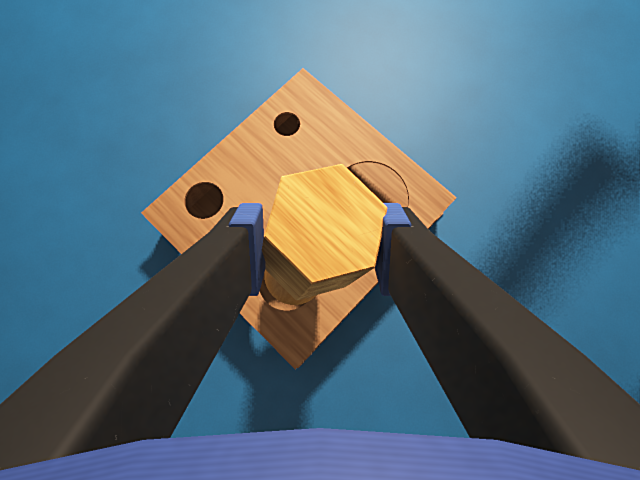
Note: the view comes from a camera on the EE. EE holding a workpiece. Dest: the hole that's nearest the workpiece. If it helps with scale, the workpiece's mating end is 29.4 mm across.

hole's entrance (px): (287, 280)
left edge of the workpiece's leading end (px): (264, 274)
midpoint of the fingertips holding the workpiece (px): (319, 237)
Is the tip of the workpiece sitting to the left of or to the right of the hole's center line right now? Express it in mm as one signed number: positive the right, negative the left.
5
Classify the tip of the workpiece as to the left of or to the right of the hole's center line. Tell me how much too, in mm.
right, 5 mm
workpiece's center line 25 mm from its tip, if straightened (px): (291, 264)
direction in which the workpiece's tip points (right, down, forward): [-0.16, 0.24, 0.96]
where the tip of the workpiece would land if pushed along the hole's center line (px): (296, 280)
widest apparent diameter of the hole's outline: 59 px
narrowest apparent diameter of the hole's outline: 57 px
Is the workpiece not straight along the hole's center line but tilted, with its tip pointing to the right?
no
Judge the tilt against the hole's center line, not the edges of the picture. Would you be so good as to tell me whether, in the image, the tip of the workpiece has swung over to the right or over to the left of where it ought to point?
It has swung 9° over to the left.
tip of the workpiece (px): (294, 275)
